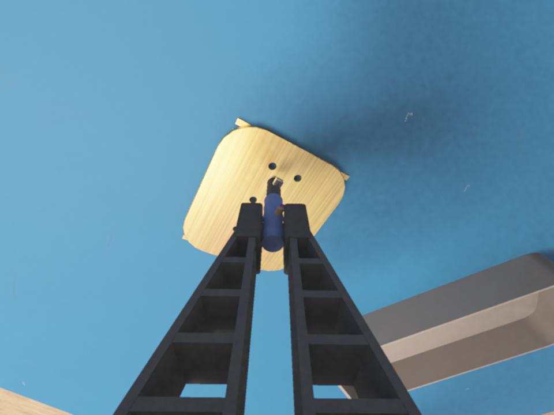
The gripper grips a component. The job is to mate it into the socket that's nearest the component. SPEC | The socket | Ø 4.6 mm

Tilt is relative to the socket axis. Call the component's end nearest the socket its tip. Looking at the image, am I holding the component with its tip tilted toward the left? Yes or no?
No

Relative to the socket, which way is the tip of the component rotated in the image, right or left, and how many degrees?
Right, 6 degrees

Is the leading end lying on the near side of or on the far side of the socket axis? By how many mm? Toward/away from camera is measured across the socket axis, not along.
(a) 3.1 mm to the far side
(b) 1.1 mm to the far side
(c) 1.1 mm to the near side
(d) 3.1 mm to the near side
a

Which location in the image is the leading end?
(273,179)

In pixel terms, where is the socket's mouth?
(272,166)

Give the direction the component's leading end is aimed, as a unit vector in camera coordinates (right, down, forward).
[0.00, -0.53, 0.85]

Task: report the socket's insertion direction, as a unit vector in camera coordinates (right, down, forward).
[-0.10, -0.53, 0.84]

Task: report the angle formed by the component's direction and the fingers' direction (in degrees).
0°

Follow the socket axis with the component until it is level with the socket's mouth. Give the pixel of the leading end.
(272,171)

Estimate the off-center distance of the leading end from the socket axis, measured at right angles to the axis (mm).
3.2 mm
